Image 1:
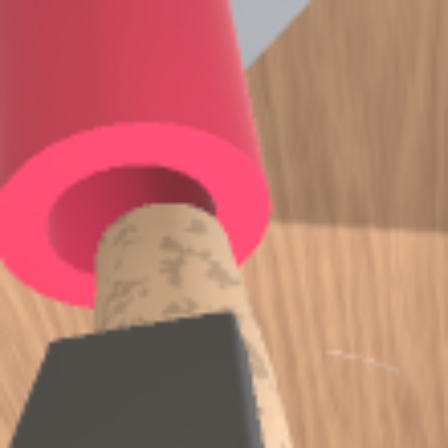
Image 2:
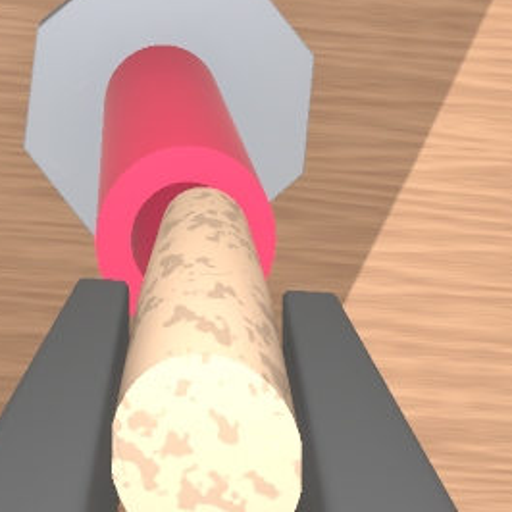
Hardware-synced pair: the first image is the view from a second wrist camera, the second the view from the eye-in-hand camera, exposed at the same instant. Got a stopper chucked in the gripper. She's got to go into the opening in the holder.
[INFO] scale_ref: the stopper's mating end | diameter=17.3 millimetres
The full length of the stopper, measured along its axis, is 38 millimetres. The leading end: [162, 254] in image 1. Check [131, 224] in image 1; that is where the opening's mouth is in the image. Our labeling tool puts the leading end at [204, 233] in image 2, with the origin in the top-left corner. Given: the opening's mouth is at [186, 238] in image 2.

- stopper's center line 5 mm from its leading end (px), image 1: [167, 287]
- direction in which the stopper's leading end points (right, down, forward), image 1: [-0.09, -0.74, 0.66]
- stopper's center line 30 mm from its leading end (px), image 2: [205, 388]
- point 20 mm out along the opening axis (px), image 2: [202, 332]
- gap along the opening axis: 0.003 m
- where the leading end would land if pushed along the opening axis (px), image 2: [202, 223]
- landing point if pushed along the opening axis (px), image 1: [160, 234]
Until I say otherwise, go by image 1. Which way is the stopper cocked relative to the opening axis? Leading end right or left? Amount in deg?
0°
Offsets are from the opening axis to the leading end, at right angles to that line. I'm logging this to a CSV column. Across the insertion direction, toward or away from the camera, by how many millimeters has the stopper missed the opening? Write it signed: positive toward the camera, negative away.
-2
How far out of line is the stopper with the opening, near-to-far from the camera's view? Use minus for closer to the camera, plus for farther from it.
+2 mm
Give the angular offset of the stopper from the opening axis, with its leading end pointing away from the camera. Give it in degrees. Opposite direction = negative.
+8
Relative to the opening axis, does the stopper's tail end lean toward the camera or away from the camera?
toward
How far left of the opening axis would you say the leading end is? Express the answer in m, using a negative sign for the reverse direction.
-0.003
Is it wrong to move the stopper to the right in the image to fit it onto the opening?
Yes
